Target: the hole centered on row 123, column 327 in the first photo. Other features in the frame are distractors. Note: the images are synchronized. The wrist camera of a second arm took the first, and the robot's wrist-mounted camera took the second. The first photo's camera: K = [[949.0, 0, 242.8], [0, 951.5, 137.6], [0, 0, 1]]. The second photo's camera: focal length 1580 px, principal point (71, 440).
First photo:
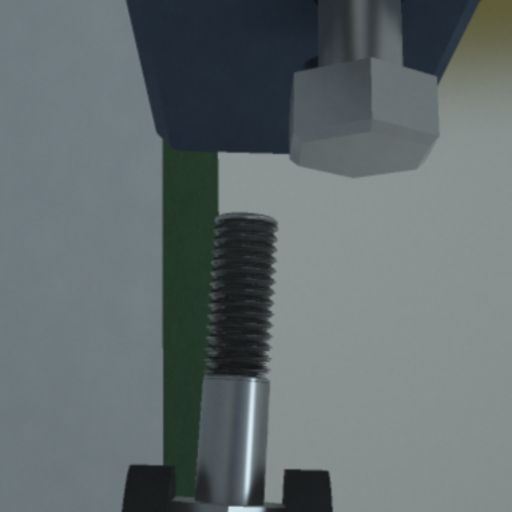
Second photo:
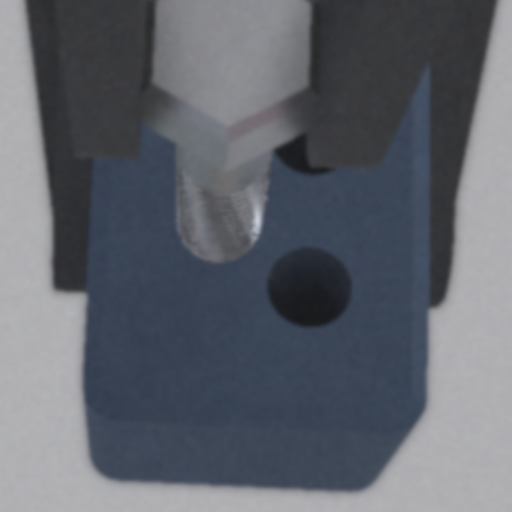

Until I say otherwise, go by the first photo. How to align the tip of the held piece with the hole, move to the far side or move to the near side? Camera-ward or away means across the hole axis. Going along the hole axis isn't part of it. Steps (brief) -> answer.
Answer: The first photo: tip at (246, 219), hole at (327, 123)
The second photo: tip at (219, 224), hole at (309, 287)
Let g be the gap along the axis, d the offset away from the first photo's camera, and s the offset to the right in the first photo
s ≈ -9.9 mm
In the first photo it looks 11.6 mm out along the axis: 0.93 g + 0.36 d + 0.02 s = 11.6
In the second photo it looks 3.1 mm out along the axis: 0.35 g - 0.89 d + 0.3 s = 3.1
Solving: g = 13.3 mm, d = -1.6 mm
Answer: Far side
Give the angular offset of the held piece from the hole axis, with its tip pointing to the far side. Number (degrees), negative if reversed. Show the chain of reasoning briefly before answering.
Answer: If it were straight, the held piece would be seen about 75° from end-on
It's seen about 77° from end-on
Its rear end leans 77 - 75 = 2° to the far side, so its tip points to the near side
Answer: -2
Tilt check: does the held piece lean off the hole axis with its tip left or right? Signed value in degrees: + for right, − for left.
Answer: 2
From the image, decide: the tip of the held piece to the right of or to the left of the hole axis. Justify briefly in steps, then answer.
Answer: Tip at (246, 219), hole at (327, 123)
Gap along the axis ≈ 13.3 mm
Pushed straight in, it lands at (249, 117)
Its miss has a component of 78.3 px left
Scale that way ≈ 7.9 px/mm
Offset = 78.3 / 7.9 = 9.9 mm
Answer: Left
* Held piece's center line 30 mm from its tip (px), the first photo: (230, 482)
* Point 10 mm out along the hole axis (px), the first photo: (327, 198)
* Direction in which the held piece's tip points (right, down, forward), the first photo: [0.06, -0.95, 0.30]
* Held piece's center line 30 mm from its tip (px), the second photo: (228, 92)
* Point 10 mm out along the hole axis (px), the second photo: (321, 252)
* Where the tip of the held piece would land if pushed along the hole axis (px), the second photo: (211, 272)
